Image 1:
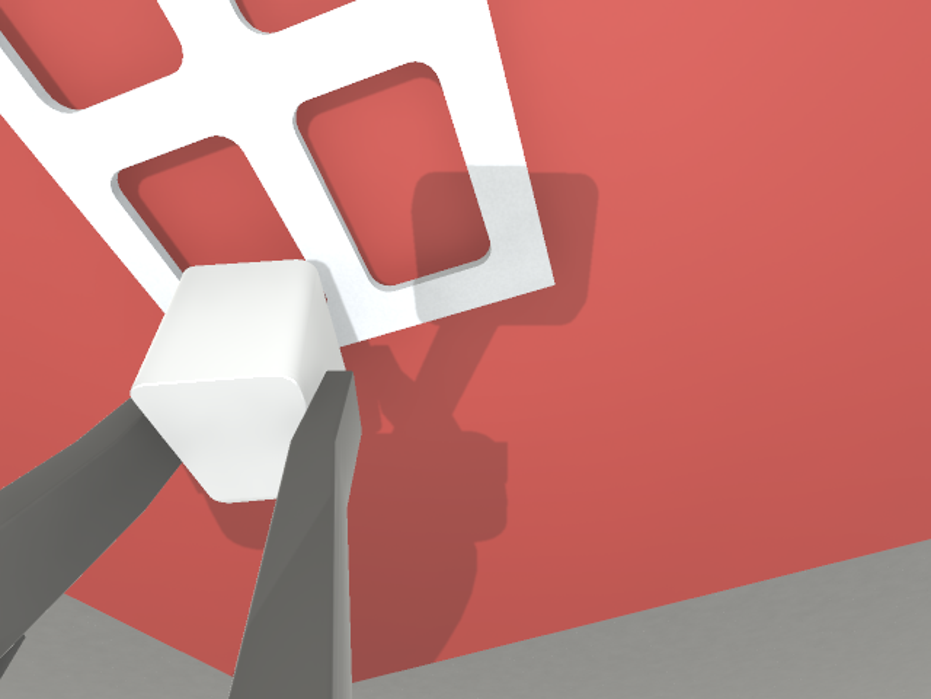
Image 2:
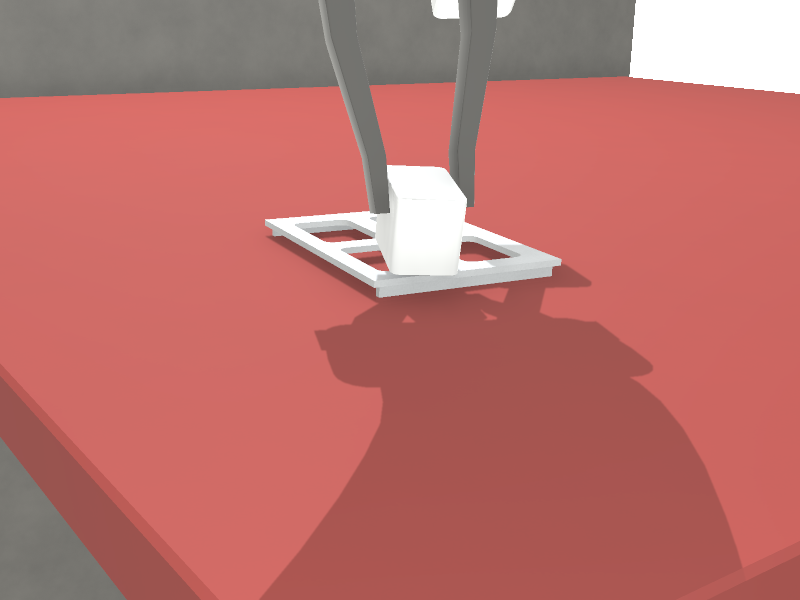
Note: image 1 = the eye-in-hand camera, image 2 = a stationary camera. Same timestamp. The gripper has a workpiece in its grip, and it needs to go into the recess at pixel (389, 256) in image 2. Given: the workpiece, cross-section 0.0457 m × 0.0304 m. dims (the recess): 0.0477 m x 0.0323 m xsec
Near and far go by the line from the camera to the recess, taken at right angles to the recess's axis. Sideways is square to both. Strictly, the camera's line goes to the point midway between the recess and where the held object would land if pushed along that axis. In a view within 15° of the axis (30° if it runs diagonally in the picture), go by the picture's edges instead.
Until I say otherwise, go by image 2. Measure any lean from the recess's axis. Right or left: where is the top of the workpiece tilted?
right

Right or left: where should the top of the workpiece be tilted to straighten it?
left

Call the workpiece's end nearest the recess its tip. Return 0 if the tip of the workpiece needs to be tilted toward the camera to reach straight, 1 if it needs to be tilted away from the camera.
0

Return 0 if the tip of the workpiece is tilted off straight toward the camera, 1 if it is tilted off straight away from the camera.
1

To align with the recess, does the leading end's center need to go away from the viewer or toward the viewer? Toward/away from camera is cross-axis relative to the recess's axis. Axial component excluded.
away

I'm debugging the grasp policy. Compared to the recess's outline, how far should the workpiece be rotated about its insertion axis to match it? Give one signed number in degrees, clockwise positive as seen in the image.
-16°

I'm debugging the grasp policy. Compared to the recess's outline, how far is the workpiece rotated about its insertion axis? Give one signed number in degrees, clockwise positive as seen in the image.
16°

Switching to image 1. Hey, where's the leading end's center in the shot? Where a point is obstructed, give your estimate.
(275, 333)

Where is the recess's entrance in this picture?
(228, 249)

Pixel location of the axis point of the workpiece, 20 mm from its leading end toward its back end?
(261, 394)

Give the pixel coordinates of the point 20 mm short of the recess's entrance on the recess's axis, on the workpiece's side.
(197, 293)

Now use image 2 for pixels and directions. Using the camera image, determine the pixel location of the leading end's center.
(414, 254)

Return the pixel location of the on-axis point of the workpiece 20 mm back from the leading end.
(419, 213)

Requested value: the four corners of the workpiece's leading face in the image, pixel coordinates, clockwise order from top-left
(373, 235), (436, 236), (459, 276), (391, 275)

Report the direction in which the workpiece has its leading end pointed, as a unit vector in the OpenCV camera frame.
[-0.10, 0.90, 0.42]

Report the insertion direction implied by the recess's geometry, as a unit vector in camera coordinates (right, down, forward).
[-0.02, 0.96, 0.28]

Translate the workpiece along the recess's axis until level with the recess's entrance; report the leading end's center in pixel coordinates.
(414, 267)

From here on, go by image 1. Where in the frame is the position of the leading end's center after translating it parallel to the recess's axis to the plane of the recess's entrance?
(280, 320)

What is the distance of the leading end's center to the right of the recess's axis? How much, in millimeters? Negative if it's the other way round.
19

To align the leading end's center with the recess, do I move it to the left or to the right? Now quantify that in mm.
19 mm left

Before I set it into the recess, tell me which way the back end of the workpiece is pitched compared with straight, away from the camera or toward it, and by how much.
Away from the camera by 6°

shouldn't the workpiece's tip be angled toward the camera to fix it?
no
